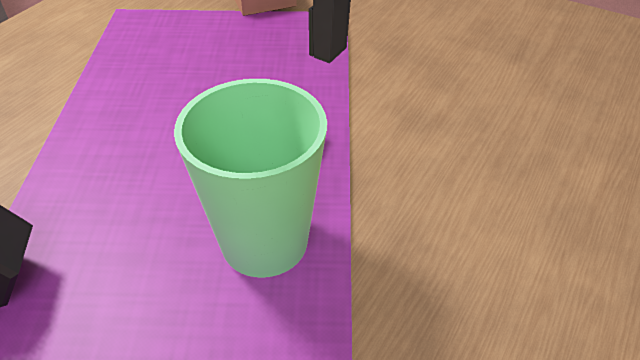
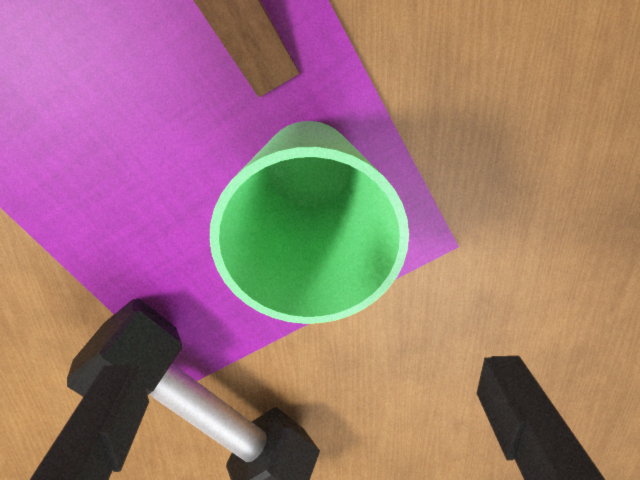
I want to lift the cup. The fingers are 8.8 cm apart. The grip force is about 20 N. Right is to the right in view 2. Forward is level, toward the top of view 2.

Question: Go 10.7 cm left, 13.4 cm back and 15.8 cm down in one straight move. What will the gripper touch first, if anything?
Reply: The dumbbell
